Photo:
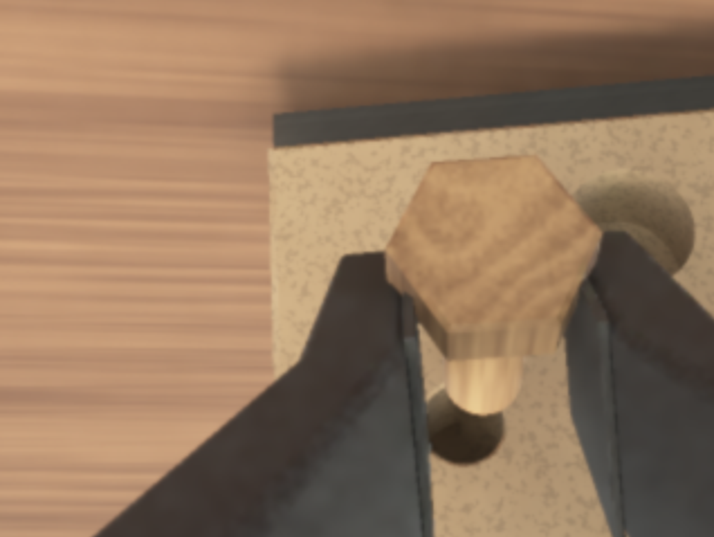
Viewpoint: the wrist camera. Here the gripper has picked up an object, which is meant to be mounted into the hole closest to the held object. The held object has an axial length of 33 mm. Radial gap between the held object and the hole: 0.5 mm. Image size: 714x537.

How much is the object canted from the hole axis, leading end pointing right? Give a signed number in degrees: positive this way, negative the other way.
-2

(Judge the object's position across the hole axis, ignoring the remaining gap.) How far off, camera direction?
1.6 mm too far from the camera.

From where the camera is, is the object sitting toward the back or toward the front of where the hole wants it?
back

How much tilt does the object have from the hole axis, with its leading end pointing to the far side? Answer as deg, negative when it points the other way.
0

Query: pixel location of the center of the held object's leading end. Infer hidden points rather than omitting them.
[482, 377]

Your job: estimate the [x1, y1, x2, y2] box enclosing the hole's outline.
[421, 382, 504, 463]

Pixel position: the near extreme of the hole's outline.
[463, 463]

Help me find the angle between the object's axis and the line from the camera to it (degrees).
20

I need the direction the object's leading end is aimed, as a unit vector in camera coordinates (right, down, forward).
[0.04, 0.53, 0.85]

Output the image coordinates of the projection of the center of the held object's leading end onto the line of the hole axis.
[461, 392]

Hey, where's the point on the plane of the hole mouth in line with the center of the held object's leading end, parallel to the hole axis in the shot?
[482, 407]
